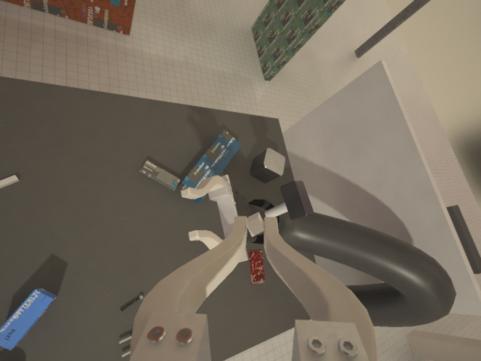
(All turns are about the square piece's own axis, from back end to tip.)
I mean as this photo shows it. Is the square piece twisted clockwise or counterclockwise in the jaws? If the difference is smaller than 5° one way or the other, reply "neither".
counterclockwise
